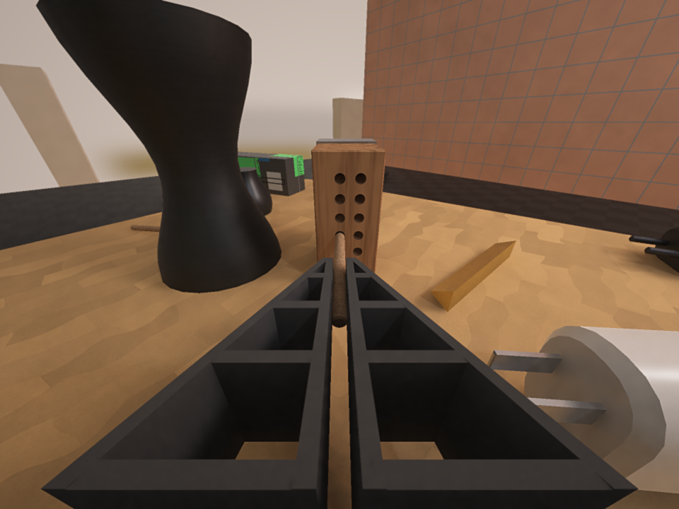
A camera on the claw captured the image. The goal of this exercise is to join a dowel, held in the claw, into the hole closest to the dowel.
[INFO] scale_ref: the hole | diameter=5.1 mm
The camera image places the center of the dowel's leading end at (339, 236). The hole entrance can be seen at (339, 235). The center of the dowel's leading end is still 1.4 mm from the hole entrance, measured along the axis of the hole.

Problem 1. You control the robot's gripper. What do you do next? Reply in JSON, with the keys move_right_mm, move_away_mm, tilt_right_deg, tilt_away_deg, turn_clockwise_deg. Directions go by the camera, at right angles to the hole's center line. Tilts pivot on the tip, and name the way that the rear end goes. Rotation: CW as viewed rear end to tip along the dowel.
{"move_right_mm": 0.0, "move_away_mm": 0.0, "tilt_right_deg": 0, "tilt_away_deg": 0, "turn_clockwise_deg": 0}

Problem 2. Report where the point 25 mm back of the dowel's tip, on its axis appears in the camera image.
(339, 262)

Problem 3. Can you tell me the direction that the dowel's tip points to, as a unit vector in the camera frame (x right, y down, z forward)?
[0.00, -0.49, 0.87]

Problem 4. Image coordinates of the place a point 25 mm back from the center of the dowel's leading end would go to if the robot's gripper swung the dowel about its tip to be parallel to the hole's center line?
(339, 262)

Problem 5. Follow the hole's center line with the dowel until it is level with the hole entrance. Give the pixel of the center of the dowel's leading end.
(339, 235)

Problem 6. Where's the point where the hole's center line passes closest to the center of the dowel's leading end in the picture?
(339, 236)

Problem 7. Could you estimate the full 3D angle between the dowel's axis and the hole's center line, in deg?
0

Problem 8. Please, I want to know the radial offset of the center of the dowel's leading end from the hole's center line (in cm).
0.00
